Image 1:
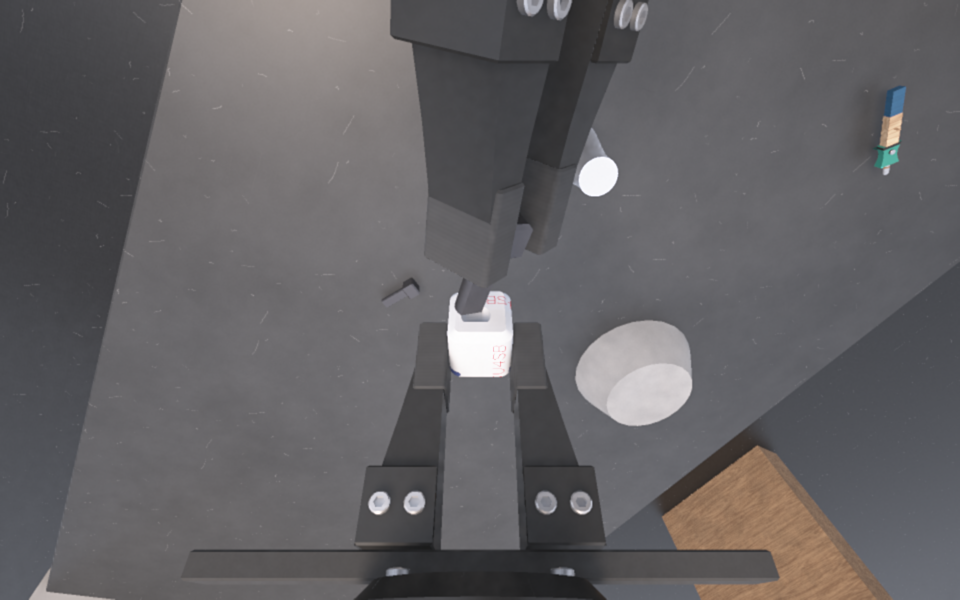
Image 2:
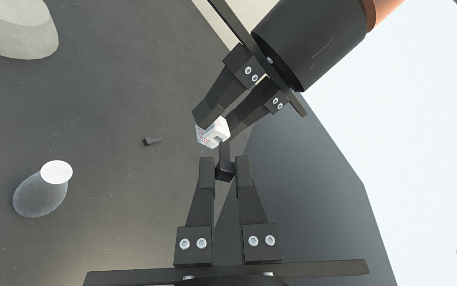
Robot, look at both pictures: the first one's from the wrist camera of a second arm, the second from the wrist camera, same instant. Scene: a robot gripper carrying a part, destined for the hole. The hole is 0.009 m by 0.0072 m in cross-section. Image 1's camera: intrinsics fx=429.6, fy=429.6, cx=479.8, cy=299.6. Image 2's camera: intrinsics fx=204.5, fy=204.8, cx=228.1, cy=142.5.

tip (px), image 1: (468, 308)
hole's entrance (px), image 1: (475, 315)
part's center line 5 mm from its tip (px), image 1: (472, 295)
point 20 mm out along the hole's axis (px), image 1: (475, 261)
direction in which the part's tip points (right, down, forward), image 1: [-0.28, 0.72, 0.64]
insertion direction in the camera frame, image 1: [0.00, 0.74, 0.67]
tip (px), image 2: (224, 144)
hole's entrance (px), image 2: (217, 139)
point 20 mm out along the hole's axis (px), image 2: (222, 160)
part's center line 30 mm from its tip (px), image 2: (225, 174)
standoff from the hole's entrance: 6.0 mm
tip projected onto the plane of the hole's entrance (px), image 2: (222, 138)
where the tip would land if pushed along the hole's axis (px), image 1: (468, 323)

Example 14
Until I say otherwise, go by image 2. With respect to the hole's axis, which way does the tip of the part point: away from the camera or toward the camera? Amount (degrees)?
away, 14°

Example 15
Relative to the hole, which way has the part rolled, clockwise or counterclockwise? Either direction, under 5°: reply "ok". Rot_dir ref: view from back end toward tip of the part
counterclockwise

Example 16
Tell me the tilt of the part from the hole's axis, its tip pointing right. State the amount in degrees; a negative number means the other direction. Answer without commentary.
9

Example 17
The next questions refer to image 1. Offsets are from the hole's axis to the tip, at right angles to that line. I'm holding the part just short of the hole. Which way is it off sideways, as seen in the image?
Left.
